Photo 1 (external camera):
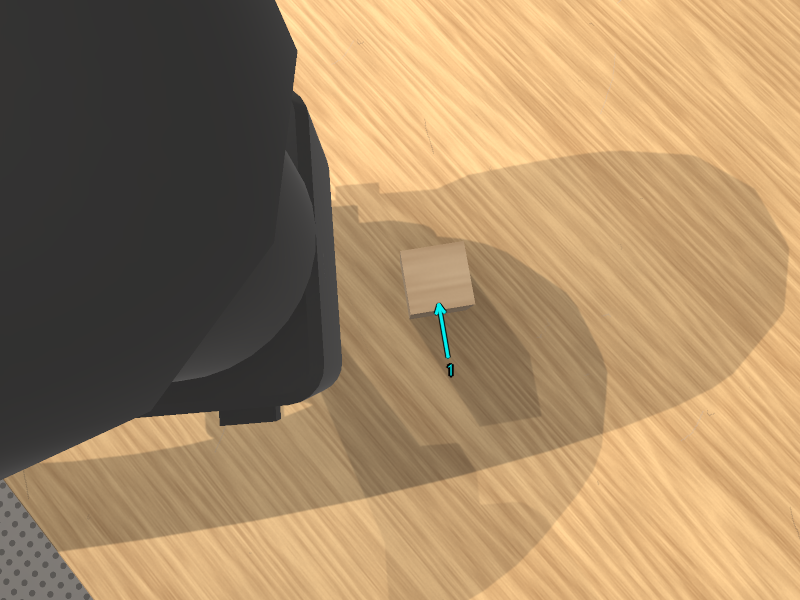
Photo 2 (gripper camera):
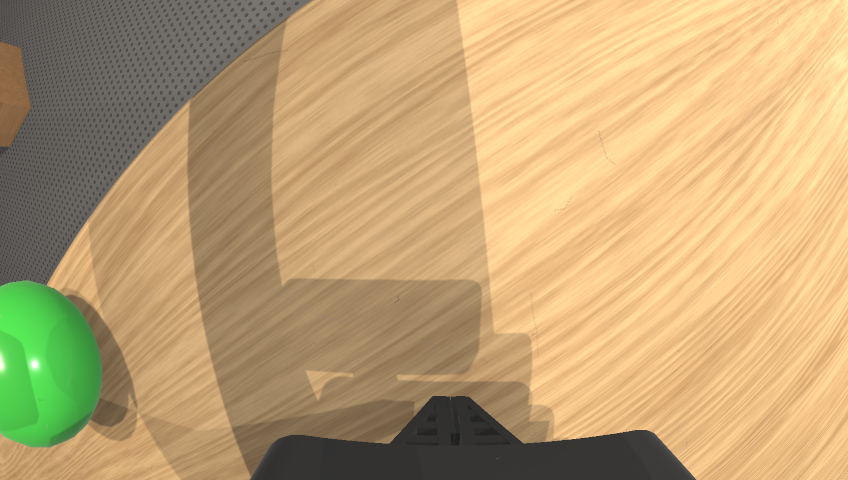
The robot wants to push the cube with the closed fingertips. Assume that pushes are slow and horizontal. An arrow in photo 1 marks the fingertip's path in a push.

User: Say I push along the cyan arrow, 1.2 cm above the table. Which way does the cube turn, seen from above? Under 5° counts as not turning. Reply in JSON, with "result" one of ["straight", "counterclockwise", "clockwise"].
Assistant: {"result": "straight"}
